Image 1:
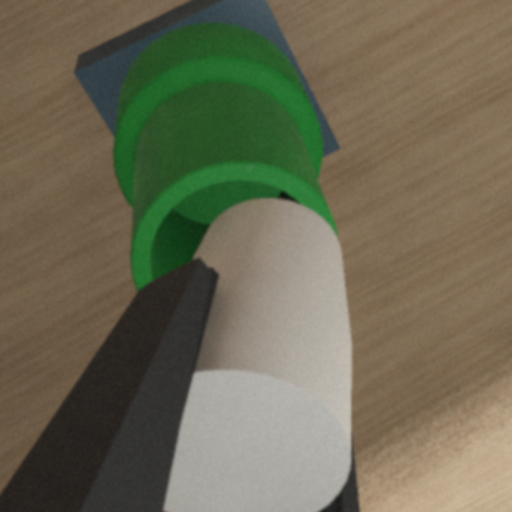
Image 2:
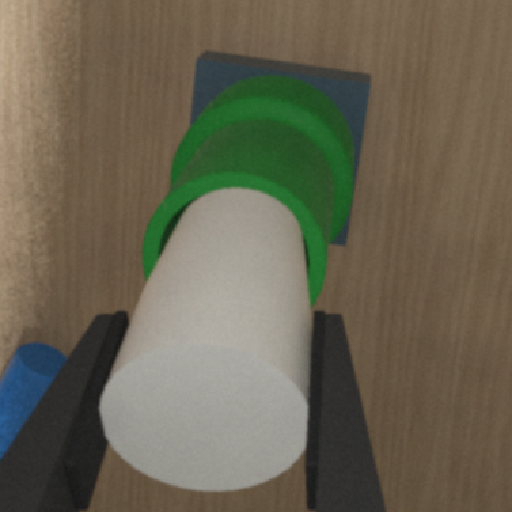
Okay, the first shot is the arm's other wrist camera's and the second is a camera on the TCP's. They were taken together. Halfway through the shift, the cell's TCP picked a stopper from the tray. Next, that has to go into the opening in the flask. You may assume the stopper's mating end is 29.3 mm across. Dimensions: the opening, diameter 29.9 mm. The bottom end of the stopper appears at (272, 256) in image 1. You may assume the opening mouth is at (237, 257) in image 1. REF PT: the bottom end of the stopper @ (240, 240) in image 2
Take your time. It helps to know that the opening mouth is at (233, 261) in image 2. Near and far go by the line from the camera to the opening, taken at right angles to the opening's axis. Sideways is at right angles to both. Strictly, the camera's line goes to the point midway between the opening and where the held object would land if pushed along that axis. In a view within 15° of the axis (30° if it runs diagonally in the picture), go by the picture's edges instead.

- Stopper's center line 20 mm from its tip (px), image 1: (258, 333)
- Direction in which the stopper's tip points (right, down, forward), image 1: [0.00, -0.51, 0.86]
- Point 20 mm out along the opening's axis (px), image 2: (217, 306)
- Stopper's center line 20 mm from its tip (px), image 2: (226, 310)
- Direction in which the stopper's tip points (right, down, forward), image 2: [0.00, -0.51, 0.86]
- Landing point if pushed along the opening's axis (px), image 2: (242, 234)
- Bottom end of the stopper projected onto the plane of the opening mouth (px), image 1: (270, 247)

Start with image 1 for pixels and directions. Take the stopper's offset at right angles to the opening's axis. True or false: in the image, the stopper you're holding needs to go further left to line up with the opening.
True

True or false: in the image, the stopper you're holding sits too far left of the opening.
False

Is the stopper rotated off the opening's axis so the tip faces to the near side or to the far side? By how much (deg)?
7° to the near side

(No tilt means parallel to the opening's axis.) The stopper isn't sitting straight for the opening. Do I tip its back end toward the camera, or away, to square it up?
Toward

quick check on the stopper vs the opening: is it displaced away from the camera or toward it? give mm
toward the camera, 0.7 mm

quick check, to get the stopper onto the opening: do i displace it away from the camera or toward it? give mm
away from the camera, 0.7 mm

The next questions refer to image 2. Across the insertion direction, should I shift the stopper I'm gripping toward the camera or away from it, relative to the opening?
I should shift it away from the camera.

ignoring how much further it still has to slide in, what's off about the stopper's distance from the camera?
it's too close
